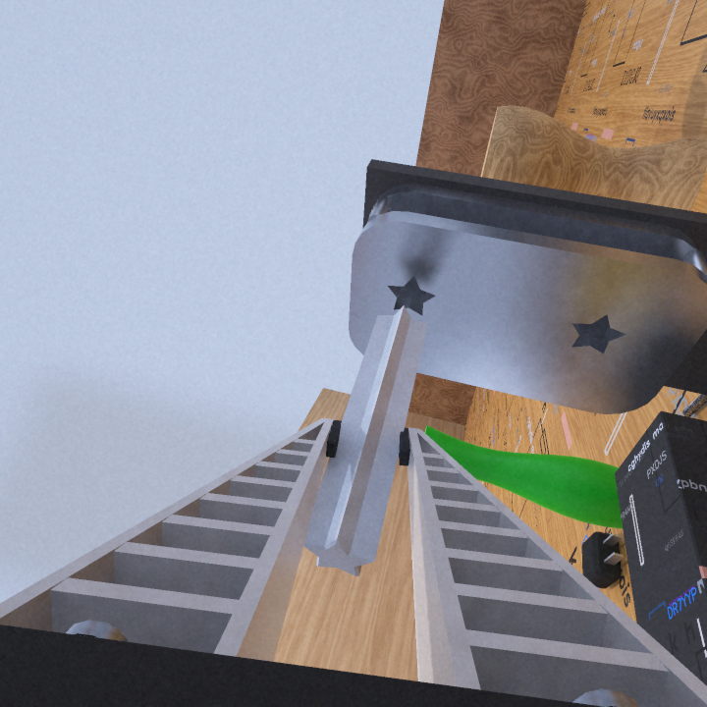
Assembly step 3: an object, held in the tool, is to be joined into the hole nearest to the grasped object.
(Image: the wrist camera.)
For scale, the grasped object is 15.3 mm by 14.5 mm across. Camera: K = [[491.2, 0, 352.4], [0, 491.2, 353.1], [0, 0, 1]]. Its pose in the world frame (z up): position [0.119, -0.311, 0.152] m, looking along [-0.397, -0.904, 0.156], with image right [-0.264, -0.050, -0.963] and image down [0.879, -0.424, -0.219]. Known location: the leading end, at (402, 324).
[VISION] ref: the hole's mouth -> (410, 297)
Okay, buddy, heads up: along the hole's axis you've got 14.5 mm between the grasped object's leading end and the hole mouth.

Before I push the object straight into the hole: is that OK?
Not yet. Twist the object 2° clockwise, as seen from its rear end. Then guide it straight in.
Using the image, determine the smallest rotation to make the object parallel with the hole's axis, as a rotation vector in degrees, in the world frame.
[0, -1, -1]
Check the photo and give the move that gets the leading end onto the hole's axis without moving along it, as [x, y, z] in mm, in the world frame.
[0.1, -0.2, 0.0]
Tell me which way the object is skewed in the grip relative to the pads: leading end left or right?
Right
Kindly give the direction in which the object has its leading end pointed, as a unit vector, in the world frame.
[-0.93, -0.36, 0.02]
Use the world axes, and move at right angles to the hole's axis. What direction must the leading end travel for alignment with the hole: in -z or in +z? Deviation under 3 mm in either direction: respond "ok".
ok
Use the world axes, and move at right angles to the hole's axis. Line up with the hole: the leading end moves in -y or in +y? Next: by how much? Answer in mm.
-y, 0.2 mm
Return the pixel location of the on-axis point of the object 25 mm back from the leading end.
(385, 382)
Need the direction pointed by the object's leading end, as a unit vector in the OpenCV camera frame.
[0.25, -0.67, 0.70]
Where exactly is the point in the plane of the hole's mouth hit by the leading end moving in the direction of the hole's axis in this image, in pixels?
(410, 296)
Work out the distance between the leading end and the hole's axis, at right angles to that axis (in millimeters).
0.2 mm
